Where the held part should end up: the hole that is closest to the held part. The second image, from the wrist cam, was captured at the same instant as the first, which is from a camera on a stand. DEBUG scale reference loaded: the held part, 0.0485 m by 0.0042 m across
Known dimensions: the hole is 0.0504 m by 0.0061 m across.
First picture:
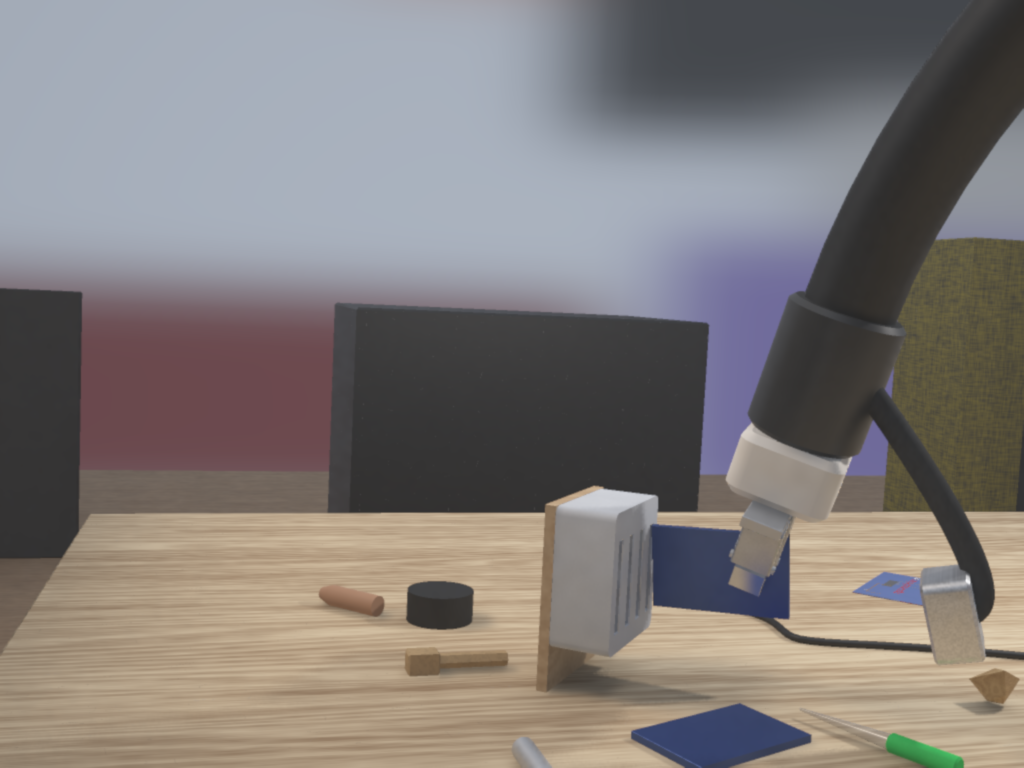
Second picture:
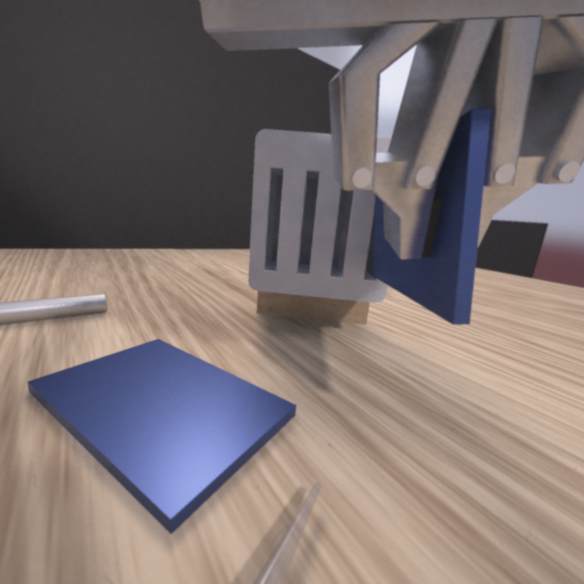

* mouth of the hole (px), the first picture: [649, 567]
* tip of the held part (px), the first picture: [653, 564]
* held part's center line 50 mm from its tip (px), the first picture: [739, 572]
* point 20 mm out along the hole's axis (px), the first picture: [682, 572]
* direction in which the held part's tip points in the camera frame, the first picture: [-0.93, -0.03, 0.38]
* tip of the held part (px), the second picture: [378, 226]
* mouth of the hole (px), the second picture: [377, 231]
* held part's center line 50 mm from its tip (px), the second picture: [421, 225]
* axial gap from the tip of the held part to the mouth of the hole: 2.4 mm
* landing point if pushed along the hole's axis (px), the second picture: [377, 226]
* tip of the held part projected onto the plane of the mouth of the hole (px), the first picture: [649, 564]

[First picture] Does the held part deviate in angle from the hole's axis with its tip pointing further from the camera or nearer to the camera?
nearer

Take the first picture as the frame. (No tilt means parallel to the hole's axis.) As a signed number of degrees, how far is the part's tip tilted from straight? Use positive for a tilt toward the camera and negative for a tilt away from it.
+2.0°

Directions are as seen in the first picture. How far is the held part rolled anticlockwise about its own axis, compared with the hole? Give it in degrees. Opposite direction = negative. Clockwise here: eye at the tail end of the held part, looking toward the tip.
6.7

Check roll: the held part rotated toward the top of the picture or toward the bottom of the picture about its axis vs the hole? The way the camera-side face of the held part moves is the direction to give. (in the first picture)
down

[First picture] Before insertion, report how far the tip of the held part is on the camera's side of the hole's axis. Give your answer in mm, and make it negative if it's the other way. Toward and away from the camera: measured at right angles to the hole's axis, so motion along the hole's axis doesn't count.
1.1

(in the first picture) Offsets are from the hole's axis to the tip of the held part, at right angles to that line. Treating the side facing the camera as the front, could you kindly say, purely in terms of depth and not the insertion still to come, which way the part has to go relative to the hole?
Toward the back

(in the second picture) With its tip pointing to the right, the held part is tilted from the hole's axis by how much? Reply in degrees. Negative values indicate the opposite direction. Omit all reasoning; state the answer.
-3.1

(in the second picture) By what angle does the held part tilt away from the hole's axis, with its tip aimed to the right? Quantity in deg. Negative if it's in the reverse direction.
-3.1
